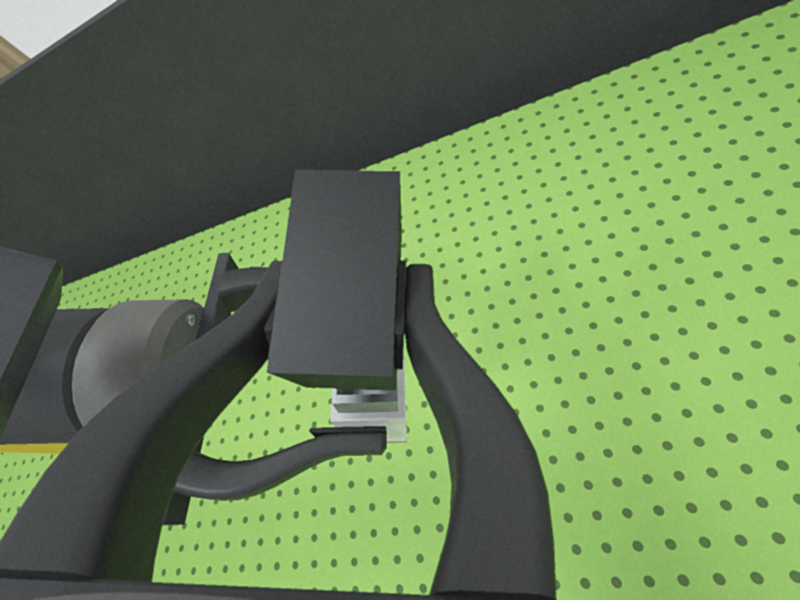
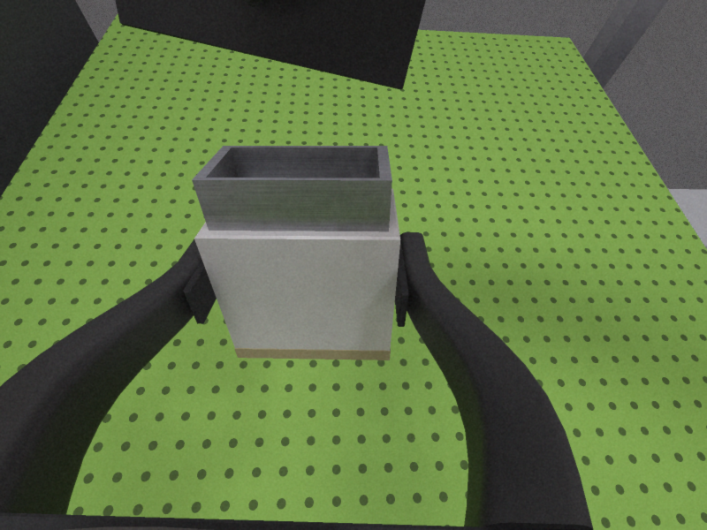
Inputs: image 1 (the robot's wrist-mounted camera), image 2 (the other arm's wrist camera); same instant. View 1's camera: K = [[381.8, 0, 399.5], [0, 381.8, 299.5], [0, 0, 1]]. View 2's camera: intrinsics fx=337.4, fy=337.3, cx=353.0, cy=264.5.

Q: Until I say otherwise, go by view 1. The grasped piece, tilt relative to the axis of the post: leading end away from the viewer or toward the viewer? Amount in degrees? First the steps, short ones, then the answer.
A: If it were straight, the grasped piece would be seen about 30° from end-on
It's seen about 19° from end-on
Its tail end leans 30 - 19 = 11° toward the viewer, so its leading end points away from the viewer
Answer: away, 11°

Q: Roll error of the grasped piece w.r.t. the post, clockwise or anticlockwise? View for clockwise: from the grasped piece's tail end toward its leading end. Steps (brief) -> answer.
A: Across its leading end, its midline runs from (315, 305) to (399, 307)
Matched to the post, that would run from (314, 307) to (399, 305)
So it's rolled about 3° clockwise
Answer: clockwise

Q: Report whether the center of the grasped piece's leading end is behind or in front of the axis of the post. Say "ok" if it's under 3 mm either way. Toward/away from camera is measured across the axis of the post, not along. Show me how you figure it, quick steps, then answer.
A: View 1: leading end at (357, 306), post at (366, 339)
View 2: leading end at (282, 49), post at (298, 161)
Let g be the gap along the axis, d the offset away from view 1's camera, and s the offset to the right in view 1
s ≈ -0.4 mm
In view 1 it looks 10.8 mm out along the axis: 0.41 g + 0.91 d = 10.8
In view 2 it looks 23.0 mm out along the axis: 0.93 g - 0.01 d + 0.37 s = 23.0
Solving: g = 24.9 mm, d = 0.7 mm
Answer: ok

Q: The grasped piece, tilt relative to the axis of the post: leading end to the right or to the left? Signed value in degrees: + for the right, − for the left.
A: 3
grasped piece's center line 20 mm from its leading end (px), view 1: (348, 284)
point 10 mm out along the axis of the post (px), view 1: (363, 327)
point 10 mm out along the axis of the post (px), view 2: (293, 121)
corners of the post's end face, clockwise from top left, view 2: (222, 145), (387, 145), (392, 180), (191, 179)
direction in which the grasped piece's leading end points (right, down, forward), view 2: [-0.19, 0.76, 0.63]
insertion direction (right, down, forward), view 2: [0.01, 0.78, 0.63]
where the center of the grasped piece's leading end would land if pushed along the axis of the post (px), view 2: (296, 162)
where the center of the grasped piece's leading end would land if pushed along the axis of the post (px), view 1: (364, 338)

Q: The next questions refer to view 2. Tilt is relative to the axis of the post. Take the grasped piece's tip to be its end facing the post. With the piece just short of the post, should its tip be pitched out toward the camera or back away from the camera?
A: Out toward the camera

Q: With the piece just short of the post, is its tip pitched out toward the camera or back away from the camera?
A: Back away from the camera
